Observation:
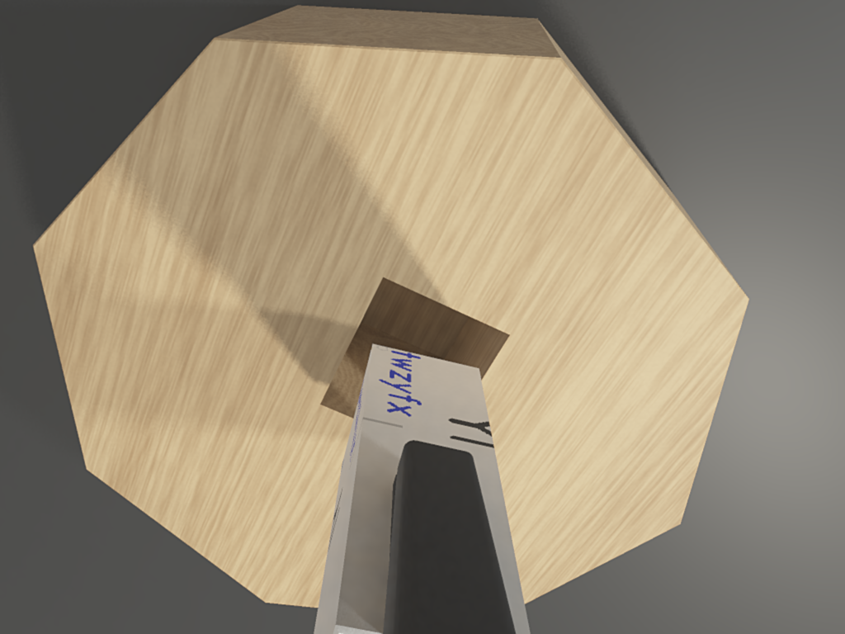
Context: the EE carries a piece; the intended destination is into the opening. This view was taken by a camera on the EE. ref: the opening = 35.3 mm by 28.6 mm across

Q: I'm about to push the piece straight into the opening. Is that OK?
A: No. Swing the piece's back end 4.1° left and 7.3° away from the camera, pivoting on its leading end. Turn it 10.8° clockwise, as seen from its back end. Shift the piece 2.8 mm towards the camera. Then guide it straight in.
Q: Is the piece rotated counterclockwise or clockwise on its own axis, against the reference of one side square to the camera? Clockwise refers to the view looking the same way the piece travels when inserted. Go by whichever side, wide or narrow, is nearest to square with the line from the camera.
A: clockwise
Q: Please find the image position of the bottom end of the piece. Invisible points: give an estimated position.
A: (408, 416)
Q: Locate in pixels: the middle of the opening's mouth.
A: (411, 371)
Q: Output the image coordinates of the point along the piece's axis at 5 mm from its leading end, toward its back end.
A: (408, 429)
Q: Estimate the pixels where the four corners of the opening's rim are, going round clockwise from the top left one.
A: (383, 276), (510, 334), (435, 453), (319, 404)
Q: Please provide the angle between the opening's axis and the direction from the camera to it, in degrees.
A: 33.6
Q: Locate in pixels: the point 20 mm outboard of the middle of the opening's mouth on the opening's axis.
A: (401, 429)
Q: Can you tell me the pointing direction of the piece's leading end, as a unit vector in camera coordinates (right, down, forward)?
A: [0.00, -0.37, 0.93]
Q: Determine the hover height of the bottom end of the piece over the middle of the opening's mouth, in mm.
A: 12.1
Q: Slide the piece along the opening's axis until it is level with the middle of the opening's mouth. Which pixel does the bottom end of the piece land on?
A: (413, 382)
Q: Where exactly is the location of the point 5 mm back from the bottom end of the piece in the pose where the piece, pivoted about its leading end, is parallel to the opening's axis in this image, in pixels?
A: (406, 431)
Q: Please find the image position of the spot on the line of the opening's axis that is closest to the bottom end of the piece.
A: (405, 404)
